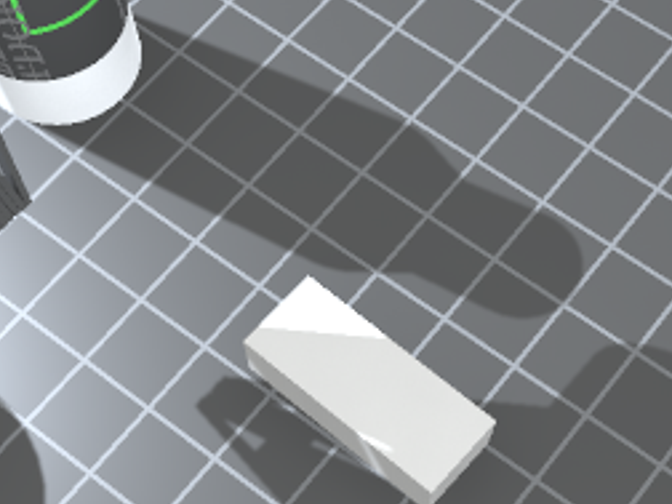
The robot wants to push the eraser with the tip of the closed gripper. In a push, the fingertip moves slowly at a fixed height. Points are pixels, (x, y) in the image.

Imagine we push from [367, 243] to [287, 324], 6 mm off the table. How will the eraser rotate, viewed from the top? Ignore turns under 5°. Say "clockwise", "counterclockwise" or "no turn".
counterclockwise
